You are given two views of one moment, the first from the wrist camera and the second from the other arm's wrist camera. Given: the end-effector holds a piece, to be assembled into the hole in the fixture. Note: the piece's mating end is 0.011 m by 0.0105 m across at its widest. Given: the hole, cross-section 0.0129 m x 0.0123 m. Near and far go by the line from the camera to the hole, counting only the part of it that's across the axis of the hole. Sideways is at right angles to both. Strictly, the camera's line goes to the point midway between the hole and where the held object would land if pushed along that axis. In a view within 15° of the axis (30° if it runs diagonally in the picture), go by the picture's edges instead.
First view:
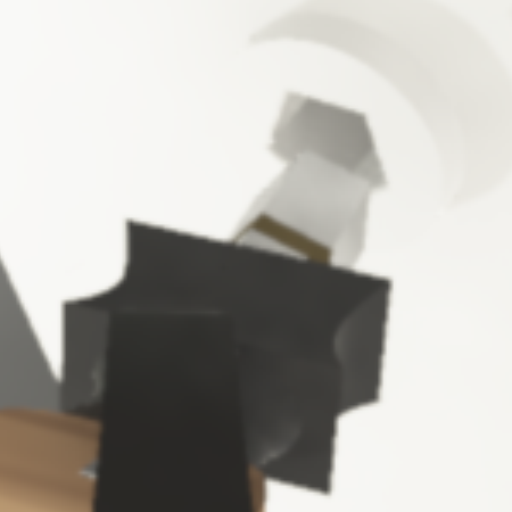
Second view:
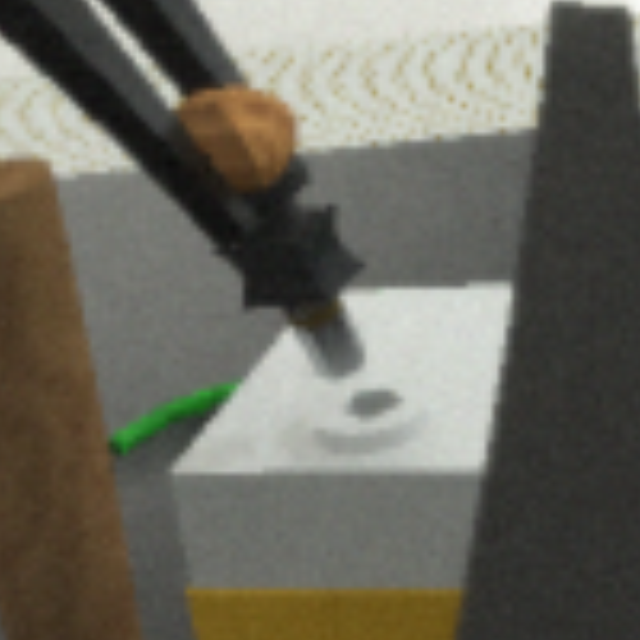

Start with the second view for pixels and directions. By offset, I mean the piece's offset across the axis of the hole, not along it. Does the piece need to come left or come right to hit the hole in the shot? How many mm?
Right, 3.7 mm

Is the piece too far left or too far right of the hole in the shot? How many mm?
Left, 3.7 mm

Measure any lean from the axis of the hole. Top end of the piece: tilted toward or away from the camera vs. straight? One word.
toward

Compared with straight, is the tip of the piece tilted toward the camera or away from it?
The tip is tilted 2° away from the camera.

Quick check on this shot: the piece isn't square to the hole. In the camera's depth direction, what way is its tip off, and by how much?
Away from the camera, 2°

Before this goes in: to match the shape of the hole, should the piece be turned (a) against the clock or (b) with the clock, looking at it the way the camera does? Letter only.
a

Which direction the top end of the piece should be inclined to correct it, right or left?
It should be inclined to the right.

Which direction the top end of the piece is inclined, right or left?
It is inclined to the left.

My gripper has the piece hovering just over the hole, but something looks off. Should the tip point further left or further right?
Further left.

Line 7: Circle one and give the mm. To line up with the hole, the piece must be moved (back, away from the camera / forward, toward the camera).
Forward, toward the camera, 1.5 mm
